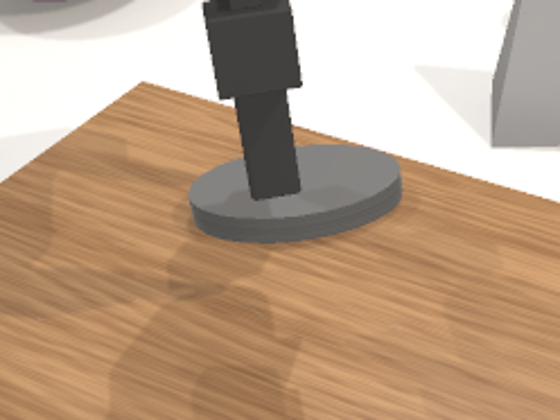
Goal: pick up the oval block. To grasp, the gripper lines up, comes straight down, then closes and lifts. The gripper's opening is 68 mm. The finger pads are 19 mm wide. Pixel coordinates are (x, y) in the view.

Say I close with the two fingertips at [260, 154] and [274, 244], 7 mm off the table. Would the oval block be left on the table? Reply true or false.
false
